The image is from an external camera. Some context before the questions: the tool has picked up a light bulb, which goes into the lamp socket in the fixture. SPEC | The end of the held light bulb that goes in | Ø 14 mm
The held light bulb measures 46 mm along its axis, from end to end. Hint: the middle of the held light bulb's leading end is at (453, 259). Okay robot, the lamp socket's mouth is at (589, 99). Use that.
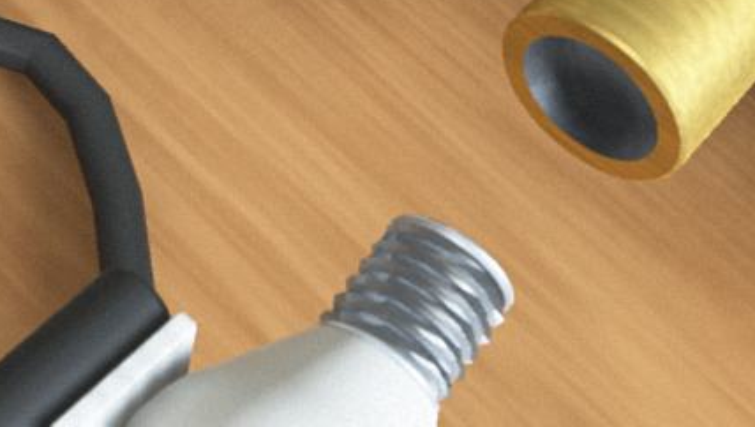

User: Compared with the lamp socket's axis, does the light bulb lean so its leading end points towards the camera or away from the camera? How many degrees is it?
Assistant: towards, 4°
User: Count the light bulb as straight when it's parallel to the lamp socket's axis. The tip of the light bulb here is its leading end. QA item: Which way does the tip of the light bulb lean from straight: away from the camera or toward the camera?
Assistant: The tip leans 4° toward the camera.
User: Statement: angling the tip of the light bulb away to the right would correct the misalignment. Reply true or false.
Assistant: true
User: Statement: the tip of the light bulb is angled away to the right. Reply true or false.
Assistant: false
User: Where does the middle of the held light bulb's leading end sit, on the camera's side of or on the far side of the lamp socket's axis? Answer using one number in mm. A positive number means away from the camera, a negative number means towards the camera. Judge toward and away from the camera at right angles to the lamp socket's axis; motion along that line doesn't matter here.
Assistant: 3.7
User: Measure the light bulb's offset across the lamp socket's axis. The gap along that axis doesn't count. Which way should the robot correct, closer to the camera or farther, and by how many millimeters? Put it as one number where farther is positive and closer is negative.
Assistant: -3.7 mm
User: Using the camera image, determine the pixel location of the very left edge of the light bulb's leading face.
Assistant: (395, 216)
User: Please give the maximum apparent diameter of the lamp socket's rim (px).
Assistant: 163 px
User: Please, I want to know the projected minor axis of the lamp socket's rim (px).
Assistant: 86 px
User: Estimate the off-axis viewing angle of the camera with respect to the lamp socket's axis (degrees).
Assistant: 58°
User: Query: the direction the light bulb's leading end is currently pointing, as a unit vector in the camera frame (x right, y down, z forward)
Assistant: [0.59, -0.70, 0.40]
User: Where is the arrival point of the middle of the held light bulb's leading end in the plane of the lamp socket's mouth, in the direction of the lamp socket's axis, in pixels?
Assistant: (582, 120)
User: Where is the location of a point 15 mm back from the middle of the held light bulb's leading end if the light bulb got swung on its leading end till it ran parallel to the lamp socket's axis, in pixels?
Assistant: (352, 368)
